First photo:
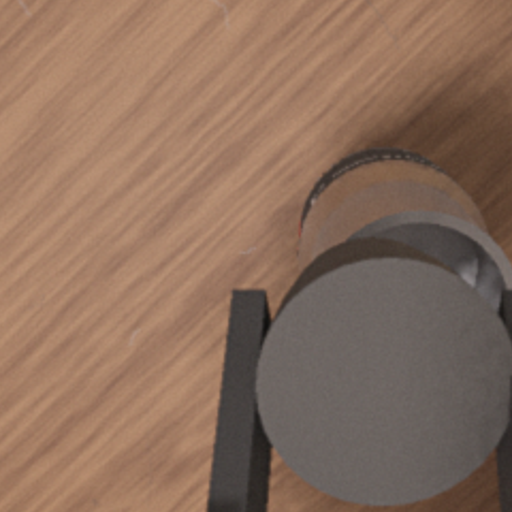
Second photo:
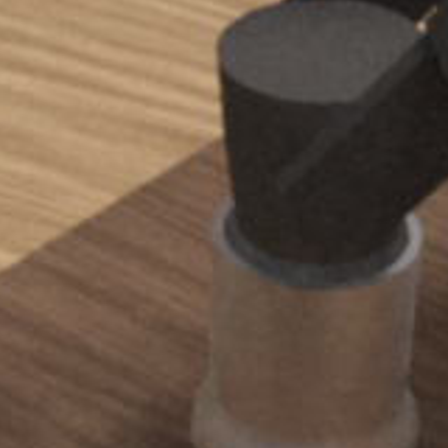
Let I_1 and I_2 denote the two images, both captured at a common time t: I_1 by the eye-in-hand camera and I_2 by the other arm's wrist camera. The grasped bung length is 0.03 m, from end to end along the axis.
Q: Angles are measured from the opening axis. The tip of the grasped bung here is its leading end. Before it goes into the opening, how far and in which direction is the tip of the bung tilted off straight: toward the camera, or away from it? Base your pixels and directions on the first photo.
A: 2° away from the camera

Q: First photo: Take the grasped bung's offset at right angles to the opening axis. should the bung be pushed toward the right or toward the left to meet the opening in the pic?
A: toward the right

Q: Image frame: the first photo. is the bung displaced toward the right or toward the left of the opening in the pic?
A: toward the left

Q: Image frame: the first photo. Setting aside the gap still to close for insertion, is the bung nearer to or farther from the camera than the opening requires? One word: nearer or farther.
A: nearer
